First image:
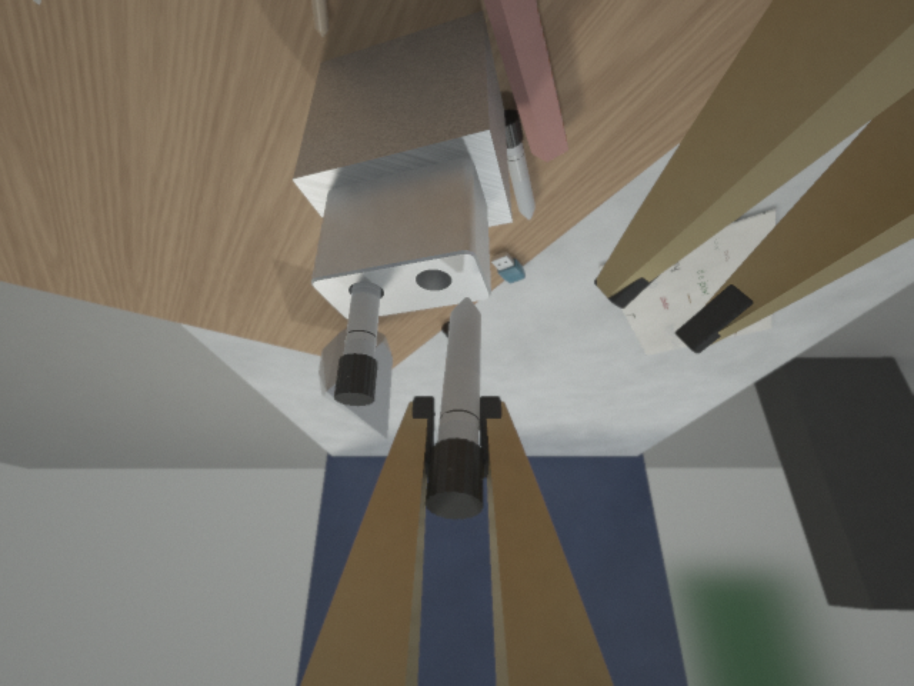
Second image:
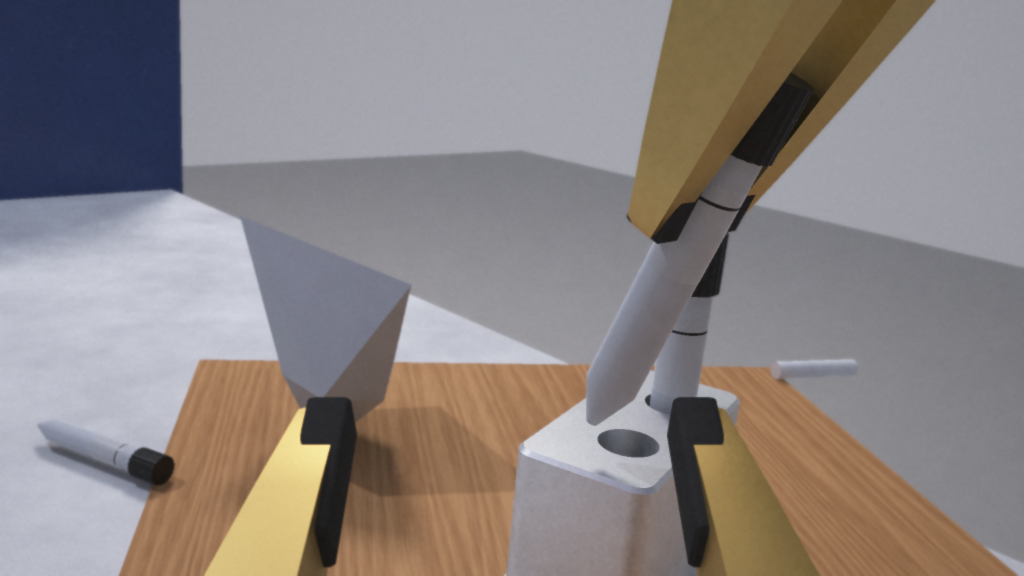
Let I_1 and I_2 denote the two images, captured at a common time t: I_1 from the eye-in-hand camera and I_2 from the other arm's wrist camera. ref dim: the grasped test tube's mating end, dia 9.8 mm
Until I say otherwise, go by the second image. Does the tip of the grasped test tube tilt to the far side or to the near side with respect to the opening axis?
Far side

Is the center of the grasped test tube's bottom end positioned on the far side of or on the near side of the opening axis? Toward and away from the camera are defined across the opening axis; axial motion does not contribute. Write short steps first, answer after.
The second image: tip at [592, 421], opening at [628, 442]
The first image: tip at [467, 300], opening at [433, 280]
Let g be the gap along the axis, d the offset away from the second image's camera, and s the offset to the right in the second image
s ≈ -7.4 mm
In the second image it looks 2.8 mm out along the axis: 0.9 g + 0.43 d + 0.01 s = 2.8
In the first image it looks 11.0 mm across the axis (right is positive): -0.76 d - 0.66 s = 11.0
Solving: g = 7.0 mm, d = -8.0 mm
Final answer: Near side

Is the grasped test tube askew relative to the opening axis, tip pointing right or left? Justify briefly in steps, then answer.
Tip at [592, 421]
50 mm back along its center line: [714, 189]
If it were straight, that would be at [625, 153]
The difference has a component of 92.0 px right
At about 6.11 px/mm, that's 92.0 / 6.11 = 15.1 mm
Its tail end leans asin(15.1 / 50) = 18° that way, so its tip points left
Final answer: Left
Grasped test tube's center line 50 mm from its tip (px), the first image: [459, 425]
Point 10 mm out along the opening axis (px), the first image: [433, 306]
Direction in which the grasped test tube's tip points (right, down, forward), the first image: [0.05, -0.68, 0.73]
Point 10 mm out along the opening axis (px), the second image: [634, 395]
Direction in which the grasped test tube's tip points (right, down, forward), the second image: [-0.35, 0.81, 0.46]
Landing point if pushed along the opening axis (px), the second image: [587, 455]
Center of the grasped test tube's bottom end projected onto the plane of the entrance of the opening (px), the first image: [466, 282]

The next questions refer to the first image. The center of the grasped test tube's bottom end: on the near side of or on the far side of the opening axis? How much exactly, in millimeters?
Far side, 0.7 mm
